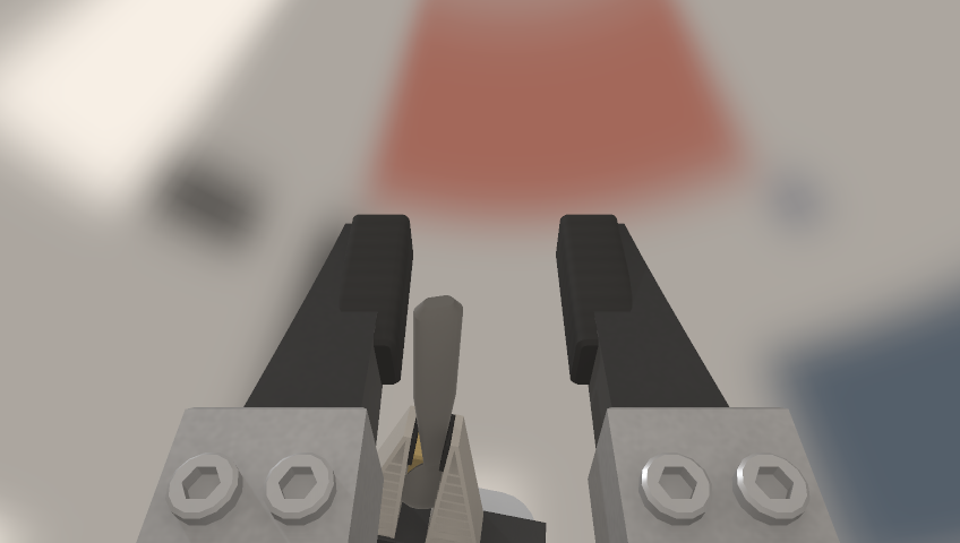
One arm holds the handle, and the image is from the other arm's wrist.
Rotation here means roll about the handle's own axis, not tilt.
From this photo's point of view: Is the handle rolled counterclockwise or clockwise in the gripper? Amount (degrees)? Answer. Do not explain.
Counterclockwise, 21.8°
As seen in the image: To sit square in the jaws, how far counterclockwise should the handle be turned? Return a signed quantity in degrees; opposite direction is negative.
-21.8
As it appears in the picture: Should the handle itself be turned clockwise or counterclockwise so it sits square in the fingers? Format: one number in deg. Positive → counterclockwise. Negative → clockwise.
-21.8
